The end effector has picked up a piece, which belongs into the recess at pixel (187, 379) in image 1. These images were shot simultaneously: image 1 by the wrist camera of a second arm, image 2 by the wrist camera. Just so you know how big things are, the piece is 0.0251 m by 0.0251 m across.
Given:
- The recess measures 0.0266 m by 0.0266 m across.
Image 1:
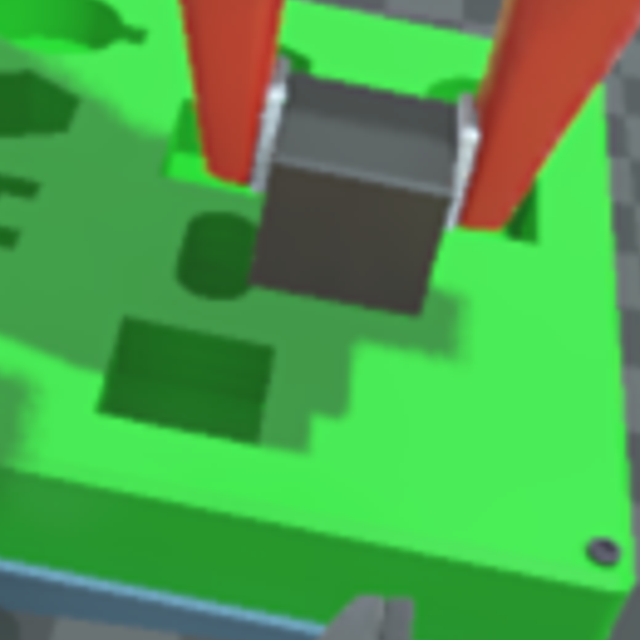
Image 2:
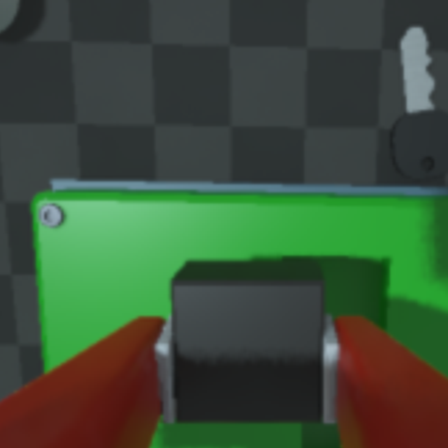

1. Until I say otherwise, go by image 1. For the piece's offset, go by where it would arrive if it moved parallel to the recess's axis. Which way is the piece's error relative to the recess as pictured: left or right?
Right
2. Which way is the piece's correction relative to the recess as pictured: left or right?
Left
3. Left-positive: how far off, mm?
-19.3 mm
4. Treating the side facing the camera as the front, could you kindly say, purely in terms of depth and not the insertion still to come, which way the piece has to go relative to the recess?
Toward the back
